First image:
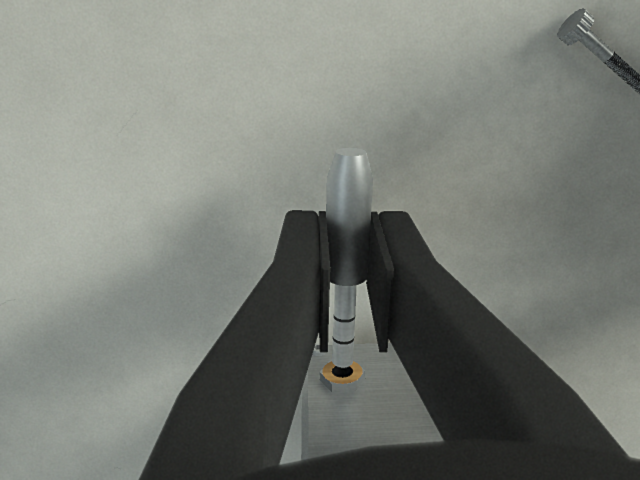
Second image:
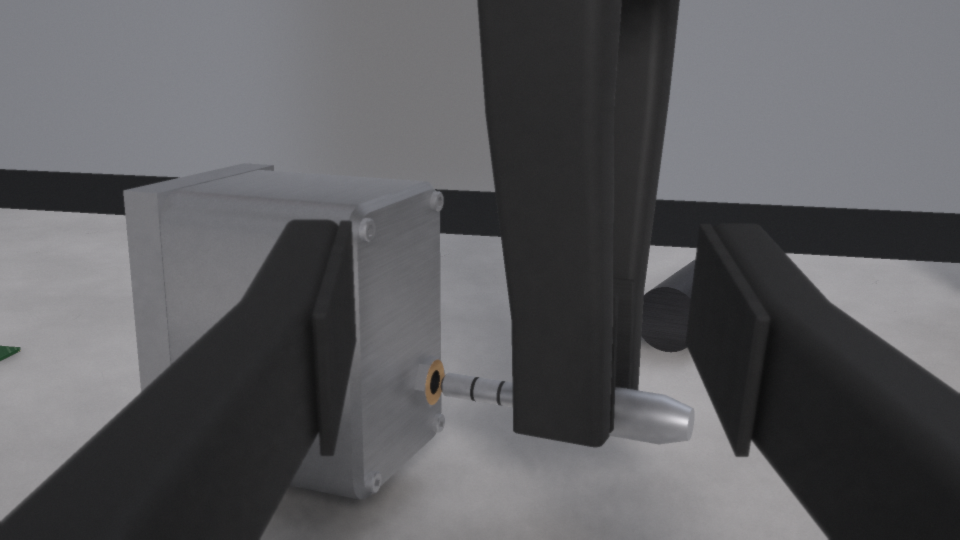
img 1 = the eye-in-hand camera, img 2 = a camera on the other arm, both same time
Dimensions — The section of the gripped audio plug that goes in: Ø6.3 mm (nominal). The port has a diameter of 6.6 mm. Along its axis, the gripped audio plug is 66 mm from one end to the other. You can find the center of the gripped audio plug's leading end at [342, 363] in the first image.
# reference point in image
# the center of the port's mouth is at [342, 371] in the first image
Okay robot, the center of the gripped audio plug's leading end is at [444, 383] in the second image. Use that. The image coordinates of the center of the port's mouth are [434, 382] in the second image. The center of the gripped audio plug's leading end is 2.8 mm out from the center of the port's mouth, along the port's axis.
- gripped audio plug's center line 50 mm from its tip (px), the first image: [348, 209]
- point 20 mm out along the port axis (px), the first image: [341, 314]
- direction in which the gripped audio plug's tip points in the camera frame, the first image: [-0.02, 0.91, 0.41]
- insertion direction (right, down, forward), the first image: [0.03, 0.91, 0.41]
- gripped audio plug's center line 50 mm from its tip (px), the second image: [626, 413]
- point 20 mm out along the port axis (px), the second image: [505, 392]
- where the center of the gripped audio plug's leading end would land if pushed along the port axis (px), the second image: [434, 382]
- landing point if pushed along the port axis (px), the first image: [342, 371]
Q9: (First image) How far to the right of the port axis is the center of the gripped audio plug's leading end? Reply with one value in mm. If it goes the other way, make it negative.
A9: 0
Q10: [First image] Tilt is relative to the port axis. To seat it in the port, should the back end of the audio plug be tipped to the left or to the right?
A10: left
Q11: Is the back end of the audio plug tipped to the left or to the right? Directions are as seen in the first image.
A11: right
